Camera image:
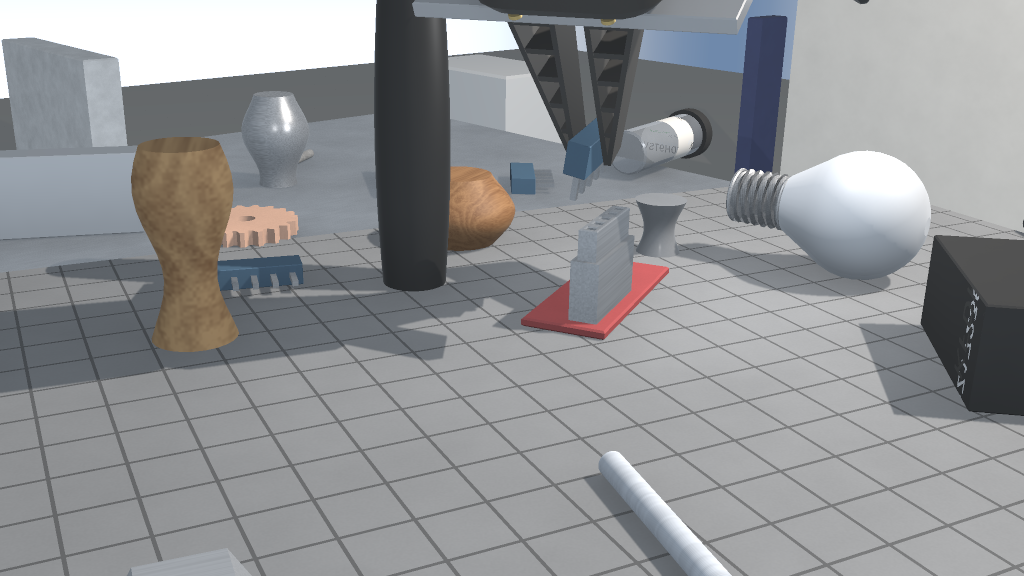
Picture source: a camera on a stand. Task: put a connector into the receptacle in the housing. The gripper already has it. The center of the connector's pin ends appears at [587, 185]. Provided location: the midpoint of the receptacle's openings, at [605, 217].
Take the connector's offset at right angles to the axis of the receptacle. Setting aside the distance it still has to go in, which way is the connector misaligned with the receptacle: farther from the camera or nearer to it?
Farther
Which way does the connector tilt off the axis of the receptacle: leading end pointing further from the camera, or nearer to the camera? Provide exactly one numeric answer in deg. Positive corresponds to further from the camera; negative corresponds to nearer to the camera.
11
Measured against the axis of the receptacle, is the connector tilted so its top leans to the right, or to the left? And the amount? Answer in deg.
right, 7°
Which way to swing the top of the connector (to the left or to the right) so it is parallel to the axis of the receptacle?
left
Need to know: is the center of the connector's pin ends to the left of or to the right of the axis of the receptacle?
left
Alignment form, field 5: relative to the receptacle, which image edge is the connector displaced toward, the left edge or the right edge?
Left edge
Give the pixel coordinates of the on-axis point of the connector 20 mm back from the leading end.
[596, 138]
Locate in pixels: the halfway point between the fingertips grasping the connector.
[595, 154]
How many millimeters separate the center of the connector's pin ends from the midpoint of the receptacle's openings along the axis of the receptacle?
9.3 mm
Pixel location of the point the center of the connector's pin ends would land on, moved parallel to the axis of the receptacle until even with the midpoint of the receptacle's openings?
[586, 207]
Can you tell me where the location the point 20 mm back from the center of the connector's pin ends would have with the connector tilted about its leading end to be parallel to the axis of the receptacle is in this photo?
[589, 135]
